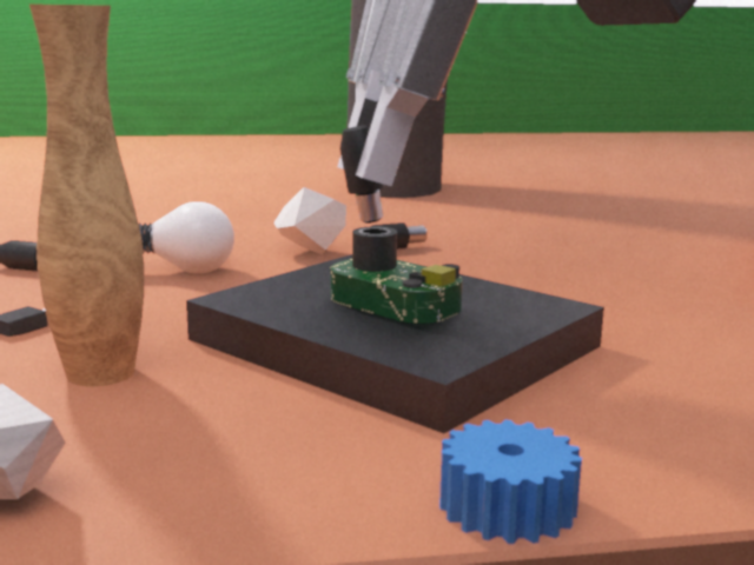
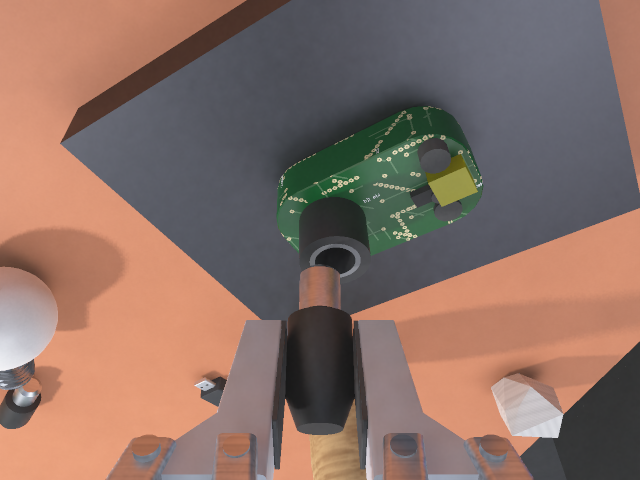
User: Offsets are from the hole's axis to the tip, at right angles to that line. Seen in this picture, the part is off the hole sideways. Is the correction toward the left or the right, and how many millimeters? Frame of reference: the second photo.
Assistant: Toward the right, 4 mm
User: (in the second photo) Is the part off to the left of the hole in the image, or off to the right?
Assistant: It's off to the left.
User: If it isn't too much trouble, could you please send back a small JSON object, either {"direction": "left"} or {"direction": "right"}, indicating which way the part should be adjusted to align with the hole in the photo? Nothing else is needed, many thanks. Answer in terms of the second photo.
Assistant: {"direction": "right"}
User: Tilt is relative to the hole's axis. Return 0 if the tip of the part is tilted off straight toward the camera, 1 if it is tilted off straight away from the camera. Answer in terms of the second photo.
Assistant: 0
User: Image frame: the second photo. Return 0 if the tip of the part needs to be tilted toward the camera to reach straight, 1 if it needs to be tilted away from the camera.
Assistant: 1
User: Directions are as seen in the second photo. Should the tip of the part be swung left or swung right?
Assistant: It should be swung left.
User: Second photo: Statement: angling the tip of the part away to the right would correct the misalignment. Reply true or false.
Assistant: false
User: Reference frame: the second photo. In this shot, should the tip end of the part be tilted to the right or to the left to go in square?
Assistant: It should be tilted to the left.
